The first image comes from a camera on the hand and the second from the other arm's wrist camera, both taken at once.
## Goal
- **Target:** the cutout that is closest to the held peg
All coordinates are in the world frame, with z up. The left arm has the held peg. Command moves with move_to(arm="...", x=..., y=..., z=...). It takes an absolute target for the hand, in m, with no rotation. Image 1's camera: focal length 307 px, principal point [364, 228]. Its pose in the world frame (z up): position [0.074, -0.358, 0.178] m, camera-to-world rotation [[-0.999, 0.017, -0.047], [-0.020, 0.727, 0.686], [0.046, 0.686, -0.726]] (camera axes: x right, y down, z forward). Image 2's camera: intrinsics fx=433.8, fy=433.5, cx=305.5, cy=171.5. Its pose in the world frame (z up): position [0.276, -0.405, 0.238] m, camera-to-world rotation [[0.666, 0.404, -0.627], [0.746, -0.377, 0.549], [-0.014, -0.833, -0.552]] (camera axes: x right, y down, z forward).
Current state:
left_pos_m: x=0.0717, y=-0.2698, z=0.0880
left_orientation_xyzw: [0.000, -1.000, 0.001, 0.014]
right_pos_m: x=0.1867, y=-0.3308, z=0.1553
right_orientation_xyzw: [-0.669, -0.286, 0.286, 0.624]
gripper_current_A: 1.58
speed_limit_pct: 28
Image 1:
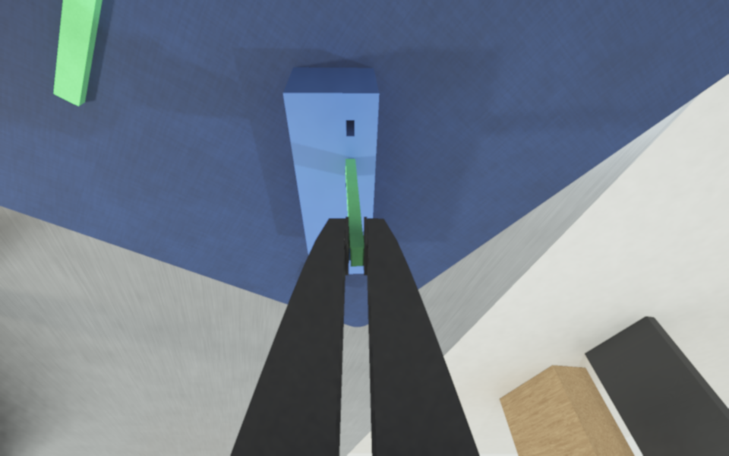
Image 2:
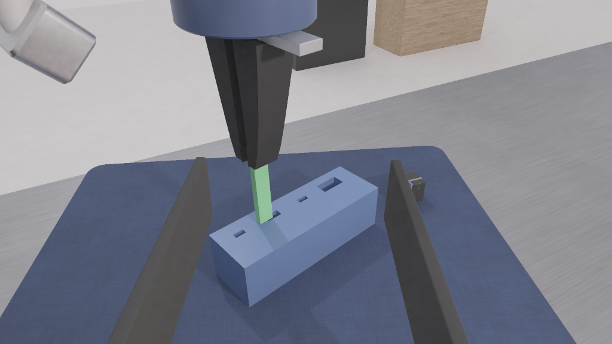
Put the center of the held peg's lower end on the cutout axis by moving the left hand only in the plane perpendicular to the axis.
move_to(arm="left", x=0.0715, y=-0.2624, z=0.0880)
